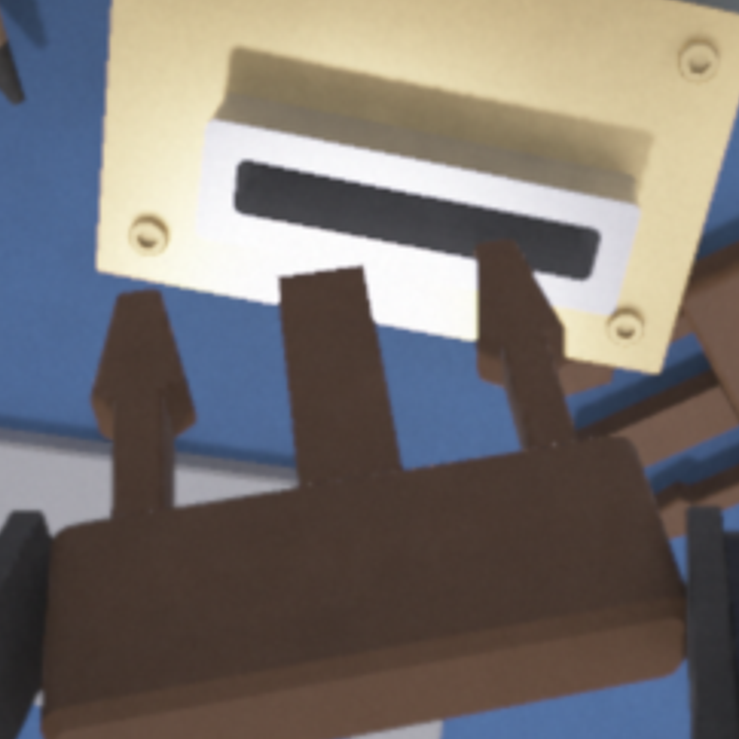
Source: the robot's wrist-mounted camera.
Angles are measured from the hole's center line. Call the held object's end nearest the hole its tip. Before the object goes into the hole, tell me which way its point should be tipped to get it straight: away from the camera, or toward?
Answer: Away

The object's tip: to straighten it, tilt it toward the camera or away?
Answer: Away, by 9°.

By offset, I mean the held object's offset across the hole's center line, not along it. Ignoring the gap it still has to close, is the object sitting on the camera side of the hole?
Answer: Yes

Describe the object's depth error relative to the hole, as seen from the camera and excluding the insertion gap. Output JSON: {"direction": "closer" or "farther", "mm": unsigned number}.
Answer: {"direction": "closer", "mm": 3.7}

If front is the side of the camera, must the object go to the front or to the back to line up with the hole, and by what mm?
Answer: To the back, 3.7 mm.

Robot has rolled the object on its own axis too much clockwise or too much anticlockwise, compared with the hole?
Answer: anticlockwise

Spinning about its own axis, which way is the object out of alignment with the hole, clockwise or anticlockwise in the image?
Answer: It's out anticlockwise.

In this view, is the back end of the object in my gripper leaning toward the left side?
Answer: No

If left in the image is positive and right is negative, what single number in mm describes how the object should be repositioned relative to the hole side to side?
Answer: -7.1 mm

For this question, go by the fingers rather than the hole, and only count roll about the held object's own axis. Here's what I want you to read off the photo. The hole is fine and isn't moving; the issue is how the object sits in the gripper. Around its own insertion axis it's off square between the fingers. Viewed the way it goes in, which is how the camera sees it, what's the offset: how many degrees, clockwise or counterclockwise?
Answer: 2 degrees clockwise
